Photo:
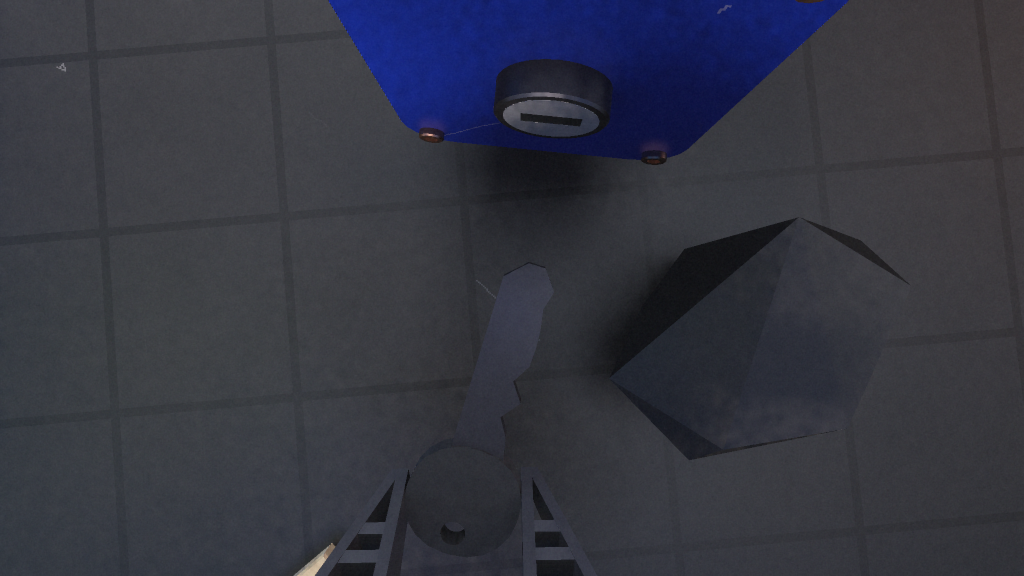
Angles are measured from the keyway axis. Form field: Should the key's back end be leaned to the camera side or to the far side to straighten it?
The back end should be leaned 10° to the camera side.
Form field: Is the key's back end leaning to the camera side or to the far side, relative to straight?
The back end leans 10° to the far side.
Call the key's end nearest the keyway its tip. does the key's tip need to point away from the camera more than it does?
yes
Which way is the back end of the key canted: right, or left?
It's canted left.
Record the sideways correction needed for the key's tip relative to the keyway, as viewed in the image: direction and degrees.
Left, 12°
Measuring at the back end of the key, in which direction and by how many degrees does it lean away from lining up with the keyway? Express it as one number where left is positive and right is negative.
+12°
